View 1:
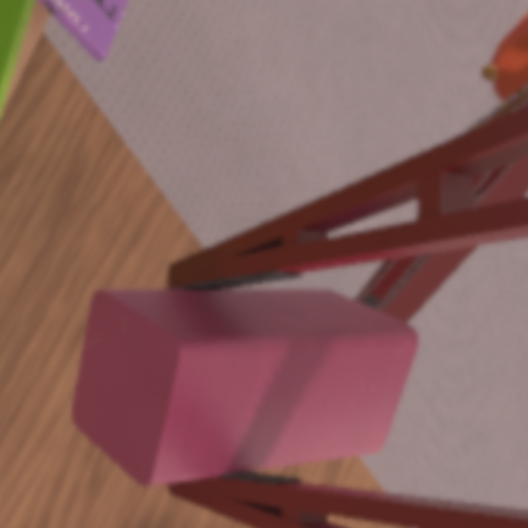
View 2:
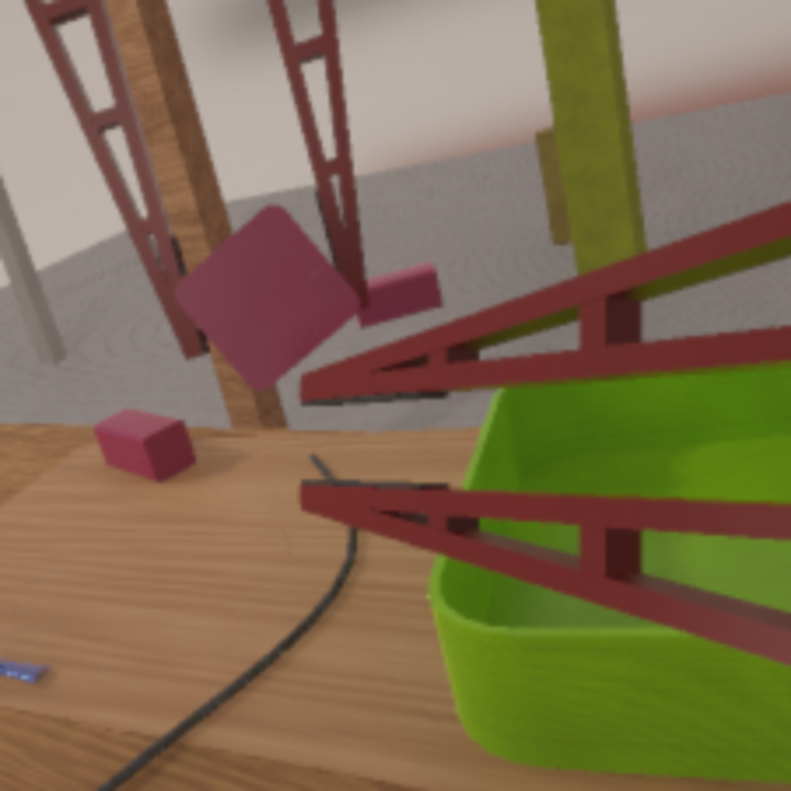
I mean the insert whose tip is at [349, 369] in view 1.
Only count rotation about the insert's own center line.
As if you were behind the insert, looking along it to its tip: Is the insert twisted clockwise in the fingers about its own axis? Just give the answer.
yes
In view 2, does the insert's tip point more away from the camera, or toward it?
toward
